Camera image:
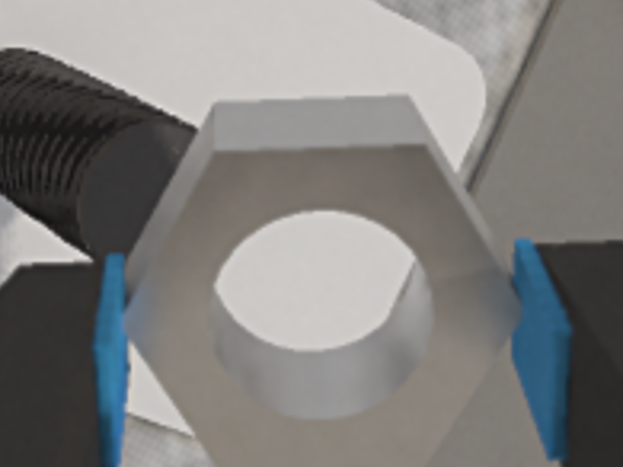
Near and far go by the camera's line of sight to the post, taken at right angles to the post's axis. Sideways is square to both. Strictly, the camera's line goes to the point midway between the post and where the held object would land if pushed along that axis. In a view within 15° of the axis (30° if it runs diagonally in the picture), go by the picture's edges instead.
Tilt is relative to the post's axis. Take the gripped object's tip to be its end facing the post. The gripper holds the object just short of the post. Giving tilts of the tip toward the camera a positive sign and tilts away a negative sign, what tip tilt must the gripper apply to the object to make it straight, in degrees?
+20°
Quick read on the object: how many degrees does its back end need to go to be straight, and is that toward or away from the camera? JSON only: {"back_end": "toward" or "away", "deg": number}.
{"back_end": "away", "deg": 20}
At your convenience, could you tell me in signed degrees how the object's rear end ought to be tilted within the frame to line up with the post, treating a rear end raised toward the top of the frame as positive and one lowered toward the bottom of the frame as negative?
+16°
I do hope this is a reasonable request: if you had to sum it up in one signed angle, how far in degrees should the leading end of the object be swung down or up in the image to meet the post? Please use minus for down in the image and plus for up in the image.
-16°
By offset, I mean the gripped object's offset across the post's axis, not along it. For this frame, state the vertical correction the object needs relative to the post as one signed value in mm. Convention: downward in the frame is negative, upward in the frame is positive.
-2.6 mm
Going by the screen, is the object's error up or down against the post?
The error is up on the screen.
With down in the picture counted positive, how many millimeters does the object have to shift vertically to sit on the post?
2.6 mm
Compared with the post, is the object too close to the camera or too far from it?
Too close
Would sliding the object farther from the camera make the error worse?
No
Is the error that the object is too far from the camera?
No
